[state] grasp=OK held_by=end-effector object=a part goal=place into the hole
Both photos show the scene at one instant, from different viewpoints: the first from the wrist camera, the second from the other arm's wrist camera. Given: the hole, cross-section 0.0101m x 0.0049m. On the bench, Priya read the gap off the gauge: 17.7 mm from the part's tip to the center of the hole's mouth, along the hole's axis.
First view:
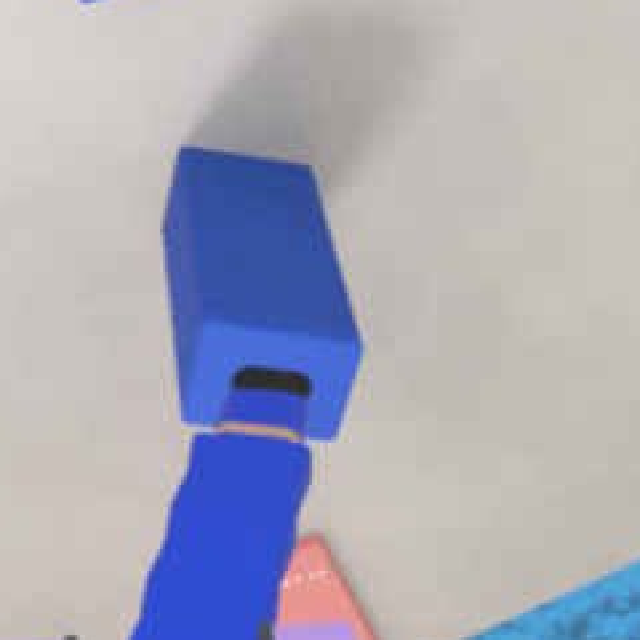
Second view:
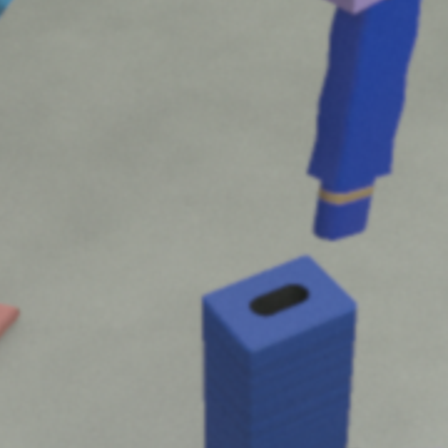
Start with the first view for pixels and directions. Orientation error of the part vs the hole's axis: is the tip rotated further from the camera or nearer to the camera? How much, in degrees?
3° nearer
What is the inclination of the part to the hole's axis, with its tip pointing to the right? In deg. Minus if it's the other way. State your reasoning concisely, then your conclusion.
Tip at (267, 406)
30 mm back along its center line: (210, 607)
If it were straight, that would be at (300, 586)
The difference has a component of 93.4 px to the left
At about 10.64 px/mm, that's 93.4 / 10.64 = 8.8 mm
Its tail end leans asin(8.8 / 30) = 17° that way, so its tip points to the right
Answer: 17
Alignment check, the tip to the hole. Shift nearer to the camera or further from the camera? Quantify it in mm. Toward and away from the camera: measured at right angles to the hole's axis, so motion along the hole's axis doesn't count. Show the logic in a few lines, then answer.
The first view: tip at (267, 406), hole at (271, 385)
The second view: tip at (339, 231), hole at (279, 299)
Let g be the gap along the axis, d the offset away from the first view's camera, and s the offset to the right in the first view
s ≈ -0.9 mm
In the first view it looks 2.1 mm out along the axis: 0.56 g + 0.83 d = 2.1
In the second view it looks 8.2 mm across the axis (right is positive): -0.82 d - 0.57 s = 8.2
Solving: g = 17.6 mm, d = -9.4 mm
Answer: 9.4 mm further
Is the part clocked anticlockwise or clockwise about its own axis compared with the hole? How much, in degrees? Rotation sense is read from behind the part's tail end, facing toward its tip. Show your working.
Across its tip, its midline runs from (226, 401) to (308, 410)
Matched to the hole, that would run from (226, 394) to (307, 417)
So it's rolled about 14° anticlockwise
Answer: 14° anticlockwise
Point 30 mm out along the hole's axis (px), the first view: (301, 541)
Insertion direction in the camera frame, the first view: [-0.06, -0.63, 0.77]
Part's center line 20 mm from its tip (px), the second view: (362, 98)
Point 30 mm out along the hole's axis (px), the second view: (283, 139)
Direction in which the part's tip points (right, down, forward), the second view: [-0.15, 0.87, 0.47]
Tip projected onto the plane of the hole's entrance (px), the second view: (333, 321)
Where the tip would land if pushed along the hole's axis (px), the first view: (251, 321)
